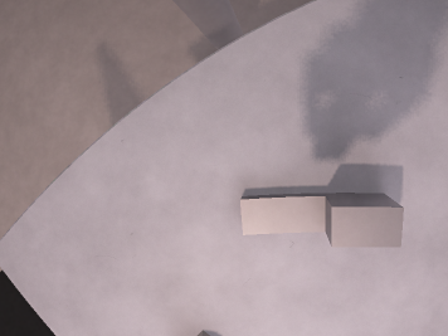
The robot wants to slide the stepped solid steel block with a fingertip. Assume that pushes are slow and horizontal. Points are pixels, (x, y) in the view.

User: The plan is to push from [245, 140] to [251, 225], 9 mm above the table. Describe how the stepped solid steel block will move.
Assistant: It slides, and turns counterclockwise by about 25° (seen from above).

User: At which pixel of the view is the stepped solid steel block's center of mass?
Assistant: [339, 216]

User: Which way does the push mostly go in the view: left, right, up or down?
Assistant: down
